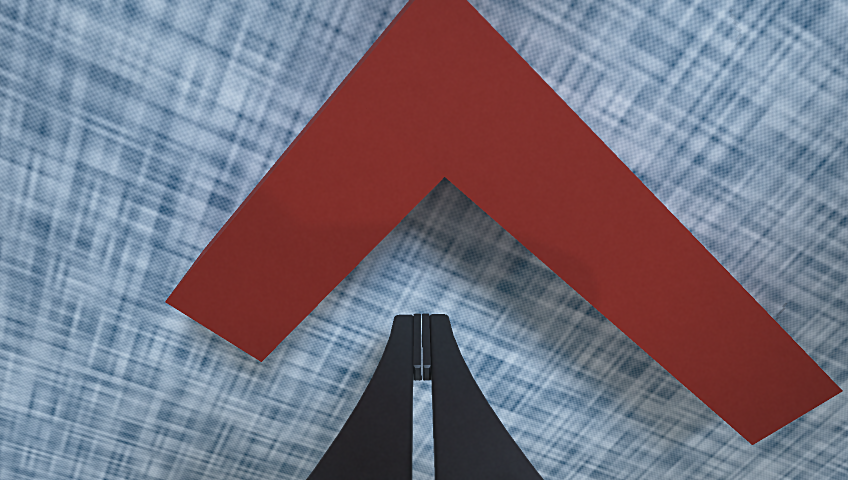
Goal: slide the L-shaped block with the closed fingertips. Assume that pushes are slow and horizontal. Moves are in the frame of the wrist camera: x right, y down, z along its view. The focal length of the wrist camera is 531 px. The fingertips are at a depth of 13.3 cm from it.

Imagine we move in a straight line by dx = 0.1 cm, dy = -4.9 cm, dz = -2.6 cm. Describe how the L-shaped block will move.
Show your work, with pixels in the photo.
The push goes from (421, 319) to (427, 94).
In the photo, it goes mostly up.
The center of mass is at (519, 231). Projected to the push's height, it's at (523, 242).
The push's line passes left of the center of mass.
Pushing up, left of the center of mass, turns it clockwise.
Answer: It slides, and turns clockwise by about 15° (seen from above).

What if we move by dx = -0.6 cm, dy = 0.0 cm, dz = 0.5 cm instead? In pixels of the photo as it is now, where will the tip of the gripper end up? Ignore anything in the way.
(397, 316)
